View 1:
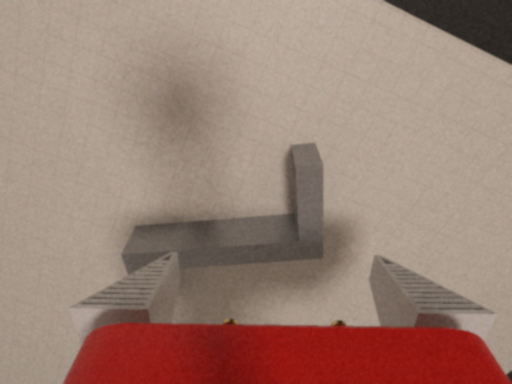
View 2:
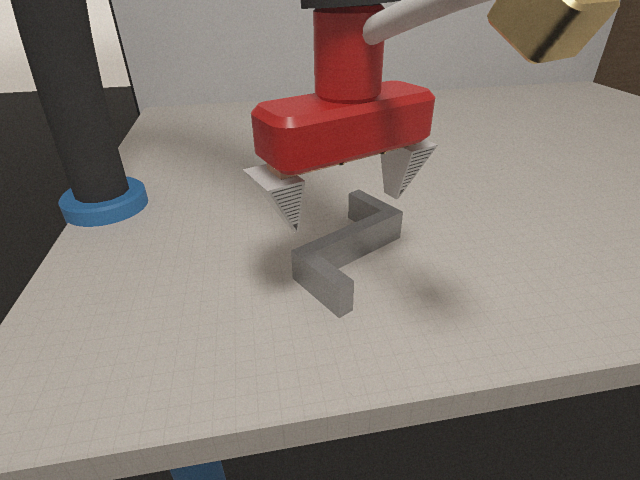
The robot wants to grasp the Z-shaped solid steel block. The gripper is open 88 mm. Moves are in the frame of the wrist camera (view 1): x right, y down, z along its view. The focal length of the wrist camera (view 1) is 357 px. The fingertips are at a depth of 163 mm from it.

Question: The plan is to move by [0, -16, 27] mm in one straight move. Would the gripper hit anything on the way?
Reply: No.

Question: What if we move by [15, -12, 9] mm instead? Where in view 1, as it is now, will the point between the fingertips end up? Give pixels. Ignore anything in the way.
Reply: [306, 238]

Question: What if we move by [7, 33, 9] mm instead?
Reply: [288, 330]

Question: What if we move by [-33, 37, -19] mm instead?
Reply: [195, 366]
